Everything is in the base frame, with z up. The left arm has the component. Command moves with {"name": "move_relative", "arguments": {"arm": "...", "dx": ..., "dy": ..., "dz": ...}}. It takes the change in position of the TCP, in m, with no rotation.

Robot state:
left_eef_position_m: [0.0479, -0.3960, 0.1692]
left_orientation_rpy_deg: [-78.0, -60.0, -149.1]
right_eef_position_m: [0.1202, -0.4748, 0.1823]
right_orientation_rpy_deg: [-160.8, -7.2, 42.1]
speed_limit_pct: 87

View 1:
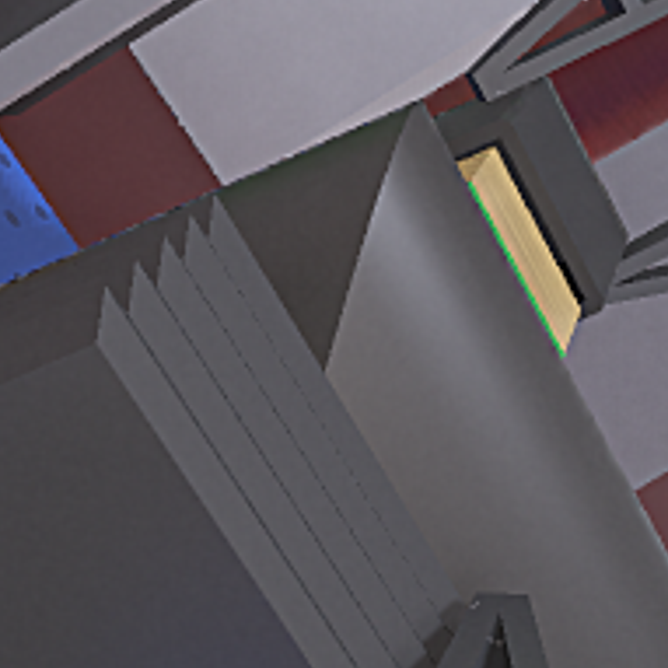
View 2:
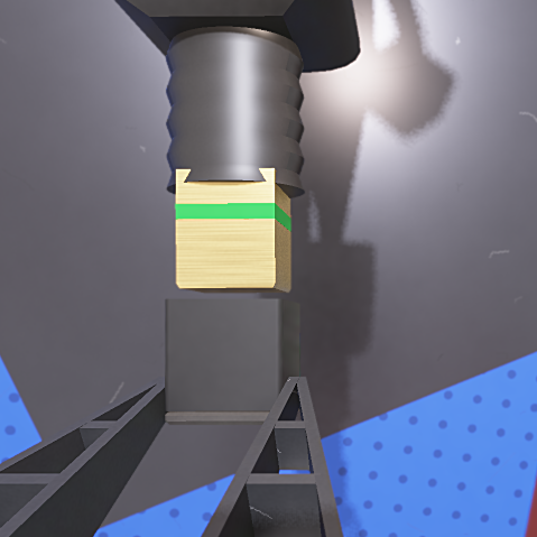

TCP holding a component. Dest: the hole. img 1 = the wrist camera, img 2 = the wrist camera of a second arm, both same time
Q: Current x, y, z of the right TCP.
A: [0.1202, -0.4748, 0.1823]
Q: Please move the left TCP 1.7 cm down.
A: {"name": "move_relative", "arguments": {"arm": "left", "dx": 0.0000, "dy": 0.0000, "dz": -0.0170}}
